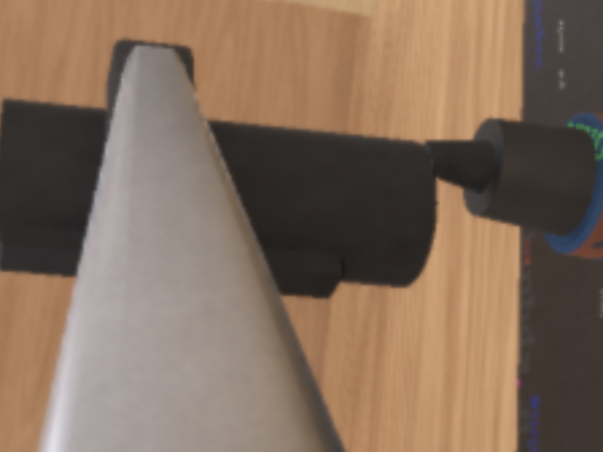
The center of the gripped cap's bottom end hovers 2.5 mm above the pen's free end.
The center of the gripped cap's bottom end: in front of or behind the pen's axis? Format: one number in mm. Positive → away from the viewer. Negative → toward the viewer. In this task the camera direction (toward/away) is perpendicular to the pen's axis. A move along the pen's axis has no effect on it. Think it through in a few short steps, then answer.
Leading end at [409, 214], pen at [424, 156]
Gap along the axis ≈ 2.5 mm
Pushed straight on, it lands at [430, 217]
Its miss has a component of 17.1 px toward the viewer
Scale that way ≈ 2.79 px/mm
Offset = 17.1 / 2.79 = 6.1 mm
Answer: -6.1
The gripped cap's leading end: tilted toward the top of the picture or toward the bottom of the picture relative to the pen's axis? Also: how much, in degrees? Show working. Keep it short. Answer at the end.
Leading end at [409, 214]
30 mm back along its center line: [149, 189]
If it were straight, that would be at [150, 169]
The difference has a component of 19.0 px toward the bottom of the picture
At about 8.95 px/mm, that's 19.0 / 8.95 = 2.1 mm
Its tail end leans asin(2.1 / 30) = 4° that way, so its leading end points toward the top of the picture
Answer: Up, 4 deg
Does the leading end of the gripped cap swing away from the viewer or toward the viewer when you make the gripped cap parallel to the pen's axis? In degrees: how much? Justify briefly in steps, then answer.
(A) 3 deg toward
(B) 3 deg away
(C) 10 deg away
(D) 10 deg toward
If it were straight, the gripped cap would be seen about 72° from end-on
It's seen about 69° from end-on
Its tail end leans 72 - 69 = 3° toward the viewer, so its leading end points away from the viewer
Answer: A
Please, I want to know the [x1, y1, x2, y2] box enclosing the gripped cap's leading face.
[383, 140, 439, 287]
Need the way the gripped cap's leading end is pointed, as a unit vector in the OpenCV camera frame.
[0.99, 0.10, 0.11]
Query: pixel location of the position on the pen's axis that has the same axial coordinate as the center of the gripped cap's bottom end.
[403, 153]
